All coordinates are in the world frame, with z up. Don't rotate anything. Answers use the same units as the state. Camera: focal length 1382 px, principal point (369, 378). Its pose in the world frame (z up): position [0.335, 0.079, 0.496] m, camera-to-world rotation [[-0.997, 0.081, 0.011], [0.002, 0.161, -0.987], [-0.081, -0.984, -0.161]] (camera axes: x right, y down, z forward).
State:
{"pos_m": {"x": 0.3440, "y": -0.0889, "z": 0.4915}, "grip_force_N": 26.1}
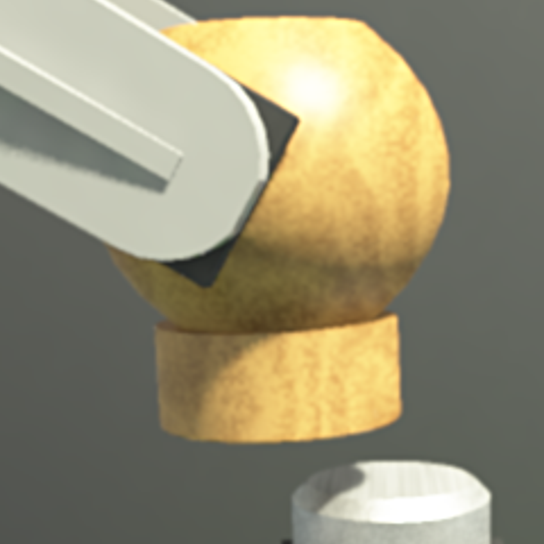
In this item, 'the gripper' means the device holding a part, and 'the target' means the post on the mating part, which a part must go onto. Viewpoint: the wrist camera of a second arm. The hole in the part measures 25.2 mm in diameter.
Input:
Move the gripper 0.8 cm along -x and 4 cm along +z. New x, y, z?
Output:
{"x": 0.3360, "y": -0.0889, "z": 0.5315}
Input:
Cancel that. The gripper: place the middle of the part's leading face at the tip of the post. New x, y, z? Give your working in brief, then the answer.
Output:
Now at {"x": 0.3440, "y": -0.0889, "z": 0.4915}
Move by {"x": -0.0129, "y": -0.0021, "z": -0.0093}
x: 0.3440 - 0.0129 = 0.3311
y: -0.0889 - 0.0021 = -0.0910
z: 0.4915 - 0.0093 = 0.4822
=> {"x": 0.3311, "y": -0.0910, "z": 0.4822}
